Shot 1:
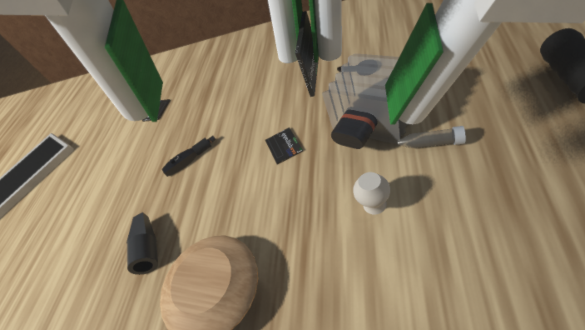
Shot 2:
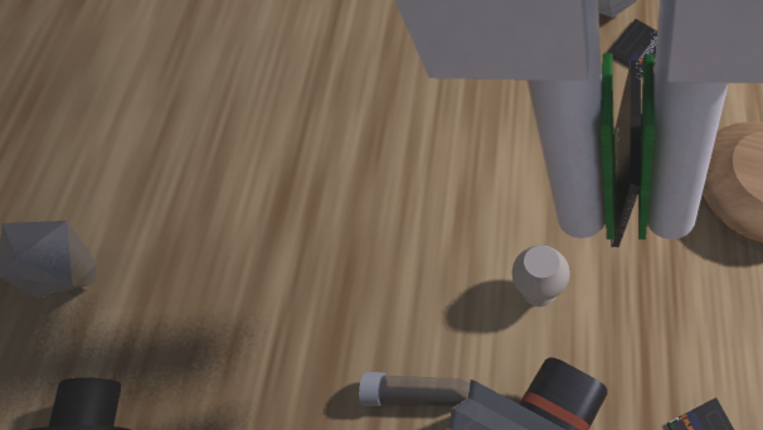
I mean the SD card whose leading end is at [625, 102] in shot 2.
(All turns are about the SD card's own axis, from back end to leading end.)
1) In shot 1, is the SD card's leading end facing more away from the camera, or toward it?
Toward

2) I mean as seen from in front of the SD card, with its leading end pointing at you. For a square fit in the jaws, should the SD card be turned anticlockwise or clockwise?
Clockwise

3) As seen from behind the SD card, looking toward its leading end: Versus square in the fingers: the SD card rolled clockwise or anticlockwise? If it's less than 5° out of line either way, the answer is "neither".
Clockwise
